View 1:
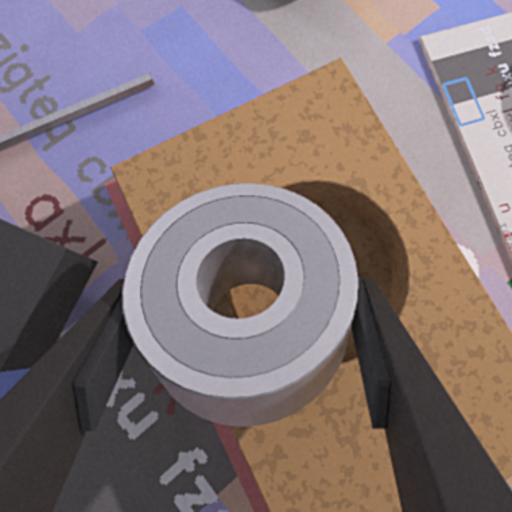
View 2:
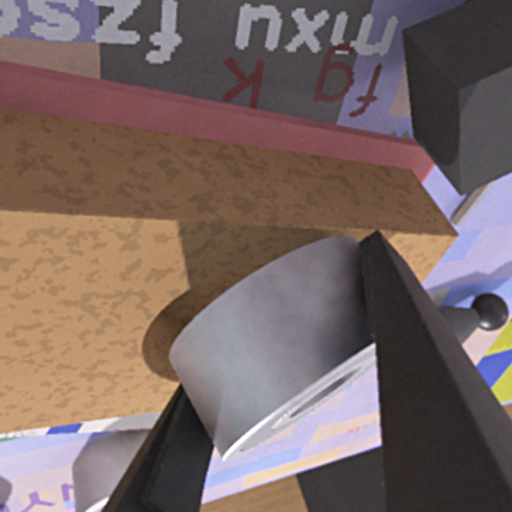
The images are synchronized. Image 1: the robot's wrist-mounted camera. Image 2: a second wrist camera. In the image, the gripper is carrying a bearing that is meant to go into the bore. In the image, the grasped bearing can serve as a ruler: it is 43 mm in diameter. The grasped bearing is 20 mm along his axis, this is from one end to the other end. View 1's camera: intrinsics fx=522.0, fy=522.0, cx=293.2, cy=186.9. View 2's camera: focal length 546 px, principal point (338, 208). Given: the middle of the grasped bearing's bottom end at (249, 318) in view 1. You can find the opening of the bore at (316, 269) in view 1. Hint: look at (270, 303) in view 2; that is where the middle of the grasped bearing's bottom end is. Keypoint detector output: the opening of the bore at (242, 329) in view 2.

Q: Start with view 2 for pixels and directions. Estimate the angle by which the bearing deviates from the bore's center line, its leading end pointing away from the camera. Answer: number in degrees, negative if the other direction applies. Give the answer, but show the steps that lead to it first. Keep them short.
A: If it were straight, the bearing would be seen about 57° from end-on
It's seen about 75° from end-on
Its tail end leans 75 - 57 = 18° farther from the camera, so its leading end points closer to the camera
Answer: -18

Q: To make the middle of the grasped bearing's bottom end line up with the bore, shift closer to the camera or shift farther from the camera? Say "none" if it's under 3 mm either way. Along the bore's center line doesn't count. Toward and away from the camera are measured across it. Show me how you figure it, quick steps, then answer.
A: Leading end at (270, 303), bore at (242, 329)
Gap along the axis ≈ 7.5 mm
Pushed straight in, it lands at (259, 274)
Its miss has a component of 44.7 px closer to the camera
Scale that way ≈ 2.55 px/mm
Offset = 44.7 / 2.55 = 17.5 mm
Answer: Farther

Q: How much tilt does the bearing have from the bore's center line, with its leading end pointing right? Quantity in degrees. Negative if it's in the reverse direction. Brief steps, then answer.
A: Leading end at (270, 303)
20 mm back along its center line: (325, 390)
If it were straight, that would be at (304, 392)
The difference has a component of 21.6 px right
At about 5.56 px/mm, that's 21.6 / 5.56 = 3.9 mm
Its tail end leans asin(3.9 / 20) = 11° that way, so its leading end points left
Answer: -11
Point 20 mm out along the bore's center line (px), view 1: (322, 257)
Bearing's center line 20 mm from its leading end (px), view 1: (240, 277)
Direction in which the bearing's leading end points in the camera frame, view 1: [0.01, 0.59, 0.81]
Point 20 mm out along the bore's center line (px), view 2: (268, 408)
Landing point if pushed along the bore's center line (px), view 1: (251, 319)

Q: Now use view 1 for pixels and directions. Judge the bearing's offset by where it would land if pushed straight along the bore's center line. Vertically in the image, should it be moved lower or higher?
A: Higher

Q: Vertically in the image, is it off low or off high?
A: Low

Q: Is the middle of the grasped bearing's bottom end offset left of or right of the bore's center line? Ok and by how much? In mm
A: Left, 15.1 mm

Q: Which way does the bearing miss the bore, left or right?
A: left
